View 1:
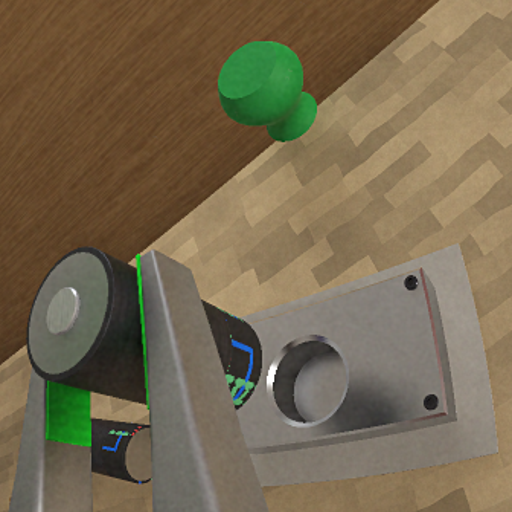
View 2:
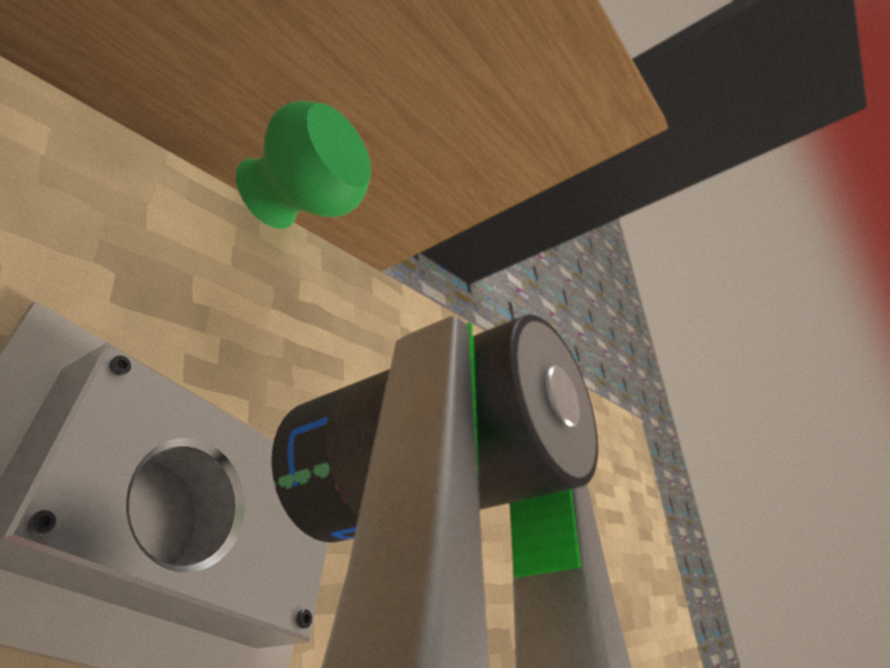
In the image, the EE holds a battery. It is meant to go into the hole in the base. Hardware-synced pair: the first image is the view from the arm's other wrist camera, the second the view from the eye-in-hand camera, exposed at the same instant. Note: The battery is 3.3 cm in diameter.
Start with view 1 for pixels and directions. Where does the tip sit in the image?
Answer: (218, 366)

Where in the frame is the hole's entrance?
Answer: (306, 380)

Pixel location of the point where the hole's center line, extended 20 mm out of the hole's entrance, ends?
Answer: (284, 371)

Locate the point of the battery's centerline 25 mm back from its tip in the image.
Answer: (166, 348)

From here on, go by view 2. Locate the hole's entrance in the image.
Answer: (190, 502)

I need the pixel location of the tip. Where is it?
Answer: (326, 469)

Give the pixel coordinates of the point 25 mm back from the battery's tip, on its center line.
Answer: (409, 443)

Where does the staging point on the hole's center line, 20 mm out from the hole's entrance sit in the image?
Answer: (234, 488)

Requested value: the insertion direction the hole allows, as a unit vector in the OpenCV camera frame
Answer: [-0.81, 0.33, 0.49]

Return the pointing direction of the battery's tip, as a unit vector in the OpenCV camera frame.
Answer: [-0.80, 0.33, 0.50]

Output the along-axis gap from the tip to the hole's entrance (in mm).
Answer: 59.9

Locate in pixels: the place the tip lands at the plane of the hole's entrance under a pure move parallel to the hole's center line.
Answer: (174, 516)

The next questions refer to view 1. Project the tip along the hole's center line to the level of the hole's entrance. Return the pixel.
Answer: (300, 395)

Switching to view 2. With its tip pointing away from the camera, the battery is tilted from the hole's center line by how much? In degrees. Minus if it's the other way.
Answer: 0

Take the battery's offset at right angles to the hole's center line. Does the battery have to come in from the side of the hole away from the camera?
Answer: No

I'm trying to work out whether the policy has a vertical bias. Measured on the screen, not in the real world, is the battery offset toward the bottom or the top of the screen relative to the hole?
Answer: Bottom

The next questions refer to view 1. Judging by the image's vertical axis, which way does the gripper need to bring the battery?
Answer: Up

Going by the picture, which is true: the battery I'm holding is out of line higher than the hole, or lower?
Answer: lower
